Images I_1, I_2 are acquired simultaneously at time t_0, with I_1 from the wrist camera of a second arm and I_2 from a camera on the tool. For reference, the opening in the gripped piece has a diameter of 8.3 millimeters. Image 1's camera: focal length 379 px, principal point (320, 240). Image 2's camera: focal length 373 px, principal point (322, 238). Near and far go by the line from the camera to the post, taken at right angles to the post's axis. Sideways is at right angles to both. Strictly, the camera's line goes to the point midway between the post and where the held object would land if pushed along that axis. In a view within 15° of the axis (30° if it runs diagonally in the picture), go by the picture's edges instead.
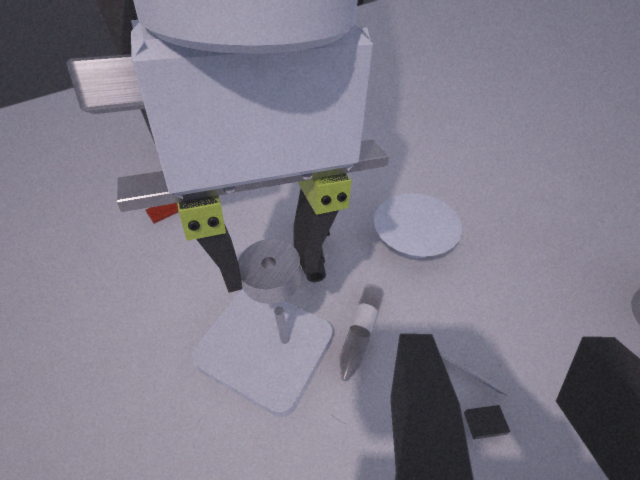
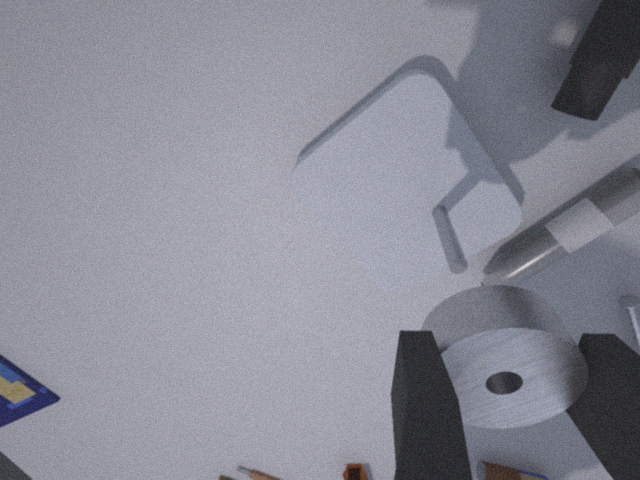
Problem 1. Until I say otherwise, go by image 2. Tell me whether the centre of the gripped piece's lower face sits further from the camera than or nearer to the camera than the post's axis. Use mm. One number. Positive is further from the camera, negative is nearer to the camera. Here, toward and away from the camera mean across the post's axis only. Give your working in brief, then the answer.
Image 2: leading end at (486, 336), post at (458, 266)
Image 1: leading end at (271, 278), post at (278, 310)
Let g be the gap along the axis, d the offset away from image 2's camera, and s the offset to the right in image 2
s ≈ 1.0 mm
In image 2 it looks 19.7 mm out along the axis: 0.61 g + 0.8 d = 19.7
In image 1 it looks 19.3 mm out along the axis: 0.52 g - 0.72 d + 0.46 s = 19.3
Solving: g = 34.2 mm, d = -1.5 mm
Answer: -1.5

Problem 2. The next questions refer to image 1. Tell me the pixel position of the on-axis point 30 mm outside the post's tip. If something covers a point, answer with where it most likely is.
(273, 284)

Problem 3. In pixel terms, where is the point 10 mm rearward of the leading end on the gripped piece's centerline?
(269, 267)

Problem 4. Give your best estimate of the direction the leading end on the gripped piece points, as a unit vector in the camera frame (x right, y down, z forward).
[0.03, 0.65, 0.76]

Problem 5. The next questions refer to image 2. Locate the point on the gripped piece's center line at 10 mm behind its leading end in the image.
(498, 366)

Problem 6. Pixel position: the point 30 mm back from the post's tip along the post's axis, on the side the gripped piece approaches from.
(480, 328)

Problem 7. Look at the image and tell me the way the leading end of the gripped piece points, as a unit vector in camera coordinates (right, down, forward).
[0.10, -0.51, 0.85]

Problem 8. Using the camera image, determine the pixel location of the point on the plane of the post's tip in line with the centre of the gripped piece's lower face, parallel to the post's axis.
(460, 262)

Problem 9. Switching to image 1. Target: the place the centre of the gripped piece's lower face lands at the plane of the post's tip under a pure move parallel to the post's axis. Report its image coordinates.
(278, 308)
